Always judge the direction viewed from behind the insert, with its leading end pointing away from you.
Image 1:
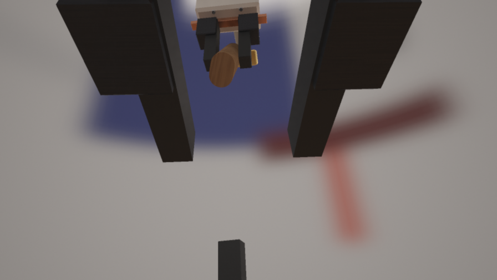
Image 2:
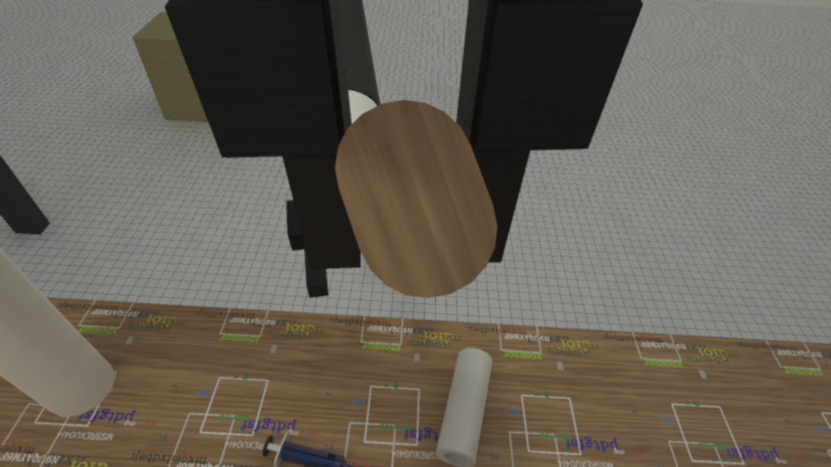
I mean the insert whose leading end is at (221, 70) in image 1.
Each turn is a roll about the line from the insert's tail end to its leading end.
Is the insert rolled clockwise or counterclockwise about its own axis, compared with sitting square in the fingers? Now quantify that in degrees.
17° counterclockwise
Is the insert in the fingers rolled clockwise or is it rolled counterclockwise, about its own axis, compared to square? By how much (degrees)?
17° counterclockwise
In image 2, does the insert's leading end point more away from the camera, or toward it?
away
